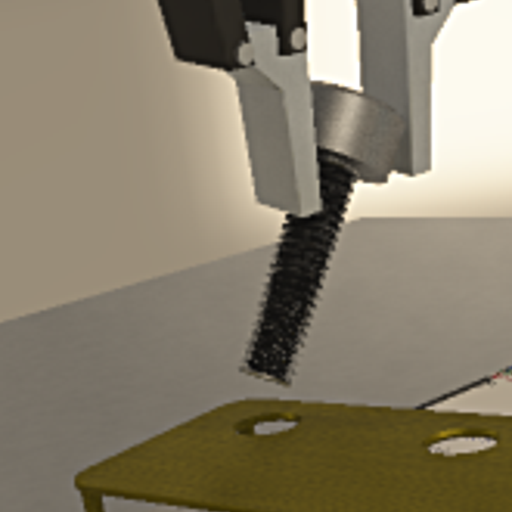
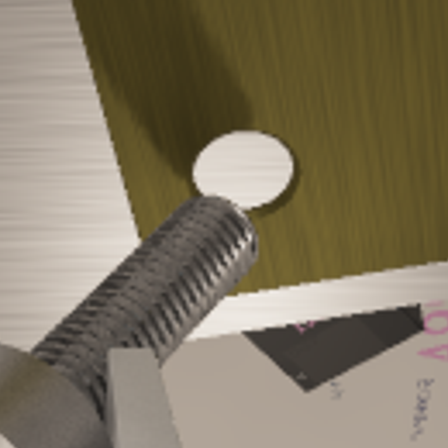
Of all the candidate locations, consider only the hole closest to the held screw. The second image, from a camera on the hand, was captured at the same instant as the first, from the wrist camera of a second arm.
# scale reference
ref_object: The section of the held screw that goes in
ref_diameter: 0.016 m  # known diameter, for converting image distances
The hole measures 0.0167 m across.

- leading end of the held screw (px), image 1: (264, 379)
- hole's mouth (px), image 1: (266, 423)
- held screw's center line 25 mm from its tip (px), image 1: (293, 287)
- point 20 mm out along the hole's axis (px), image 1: (255, 349)
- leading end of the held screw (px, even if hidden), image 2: (218, 234)
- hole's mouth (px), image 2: (243, 176)
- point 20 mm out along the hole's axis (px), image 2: (248, 252)
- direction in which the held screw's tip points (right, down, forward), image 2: [0.57, -0.56, 0.61]
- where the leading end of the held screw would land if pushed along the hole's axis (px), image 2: (216, 195)
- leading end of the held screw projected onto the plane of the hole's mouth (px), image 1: (270, 417)
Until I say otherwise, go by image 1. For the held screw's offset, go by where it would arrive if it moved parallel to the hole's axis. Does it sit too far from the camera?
Yes.
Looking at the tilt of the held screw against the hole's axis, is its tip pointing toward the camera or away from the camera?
toward
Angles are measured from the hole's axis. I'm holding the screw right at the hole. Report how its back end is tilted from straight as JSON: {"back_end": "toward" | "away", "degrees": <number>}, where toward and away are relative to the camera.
{"back_end": "away", "degrees": 15}
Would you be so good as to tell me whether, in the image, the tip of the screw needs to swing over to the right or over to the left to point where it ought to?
It needs to swing 27° over to the right.
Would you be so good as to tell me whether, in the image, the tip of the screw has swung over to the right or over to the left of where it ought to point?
It has swung 27° over to the left.
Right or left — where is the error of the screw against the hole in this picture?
Right
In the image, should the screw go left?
Yes
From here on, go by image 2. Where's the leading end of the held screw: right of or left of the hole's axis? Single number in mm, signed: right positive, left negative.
-4.7
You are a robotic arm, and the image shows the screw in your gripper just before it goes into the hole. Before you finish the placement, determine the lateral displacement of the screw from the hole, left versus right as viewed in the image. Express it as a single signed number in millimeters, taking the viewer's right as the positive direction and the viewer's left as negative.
-4.7 mm
